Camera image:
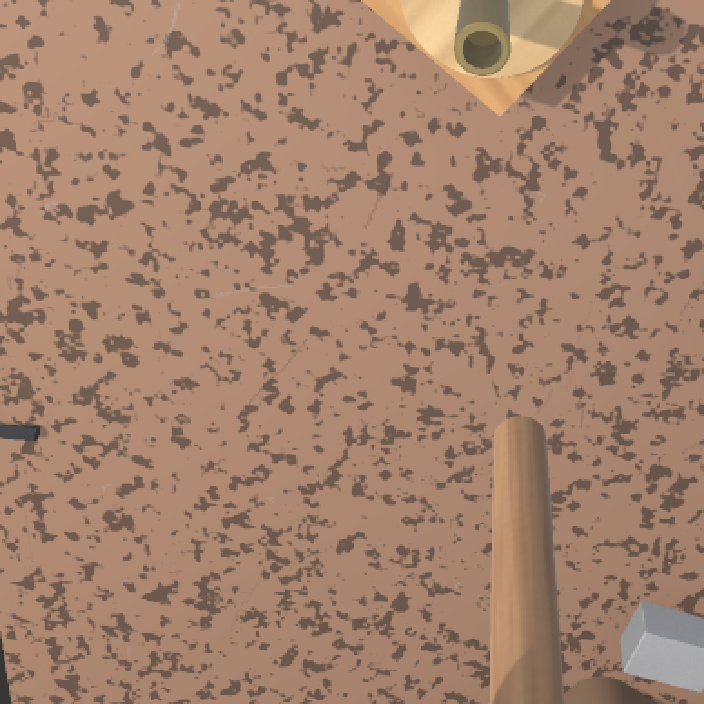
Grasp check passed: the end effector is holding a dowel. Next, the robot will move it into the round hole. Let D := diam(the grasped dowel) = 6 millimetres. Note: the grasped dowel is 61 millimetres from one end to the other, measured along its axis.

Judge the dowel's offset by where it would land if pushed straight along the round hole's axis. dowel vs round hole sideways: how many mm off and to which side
5 mm, right
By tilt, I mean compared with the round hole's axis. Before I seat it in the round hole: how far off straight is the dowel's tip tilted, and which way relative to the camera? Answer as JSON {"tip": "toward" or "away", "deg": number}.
{"tip": "away", "deg": 2}
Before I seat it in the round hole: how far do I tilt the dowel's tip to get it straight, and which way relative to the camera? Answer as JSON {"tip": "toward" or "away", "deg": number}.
{"tip": "toward", "deg": 2}
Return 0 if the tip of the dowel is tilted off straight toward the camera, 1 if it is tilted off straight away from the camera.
1
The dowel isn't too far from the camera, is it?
Yes, it is.
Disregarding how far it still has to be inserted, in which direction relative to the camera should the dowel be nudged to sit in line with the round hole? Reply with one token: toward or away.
toward
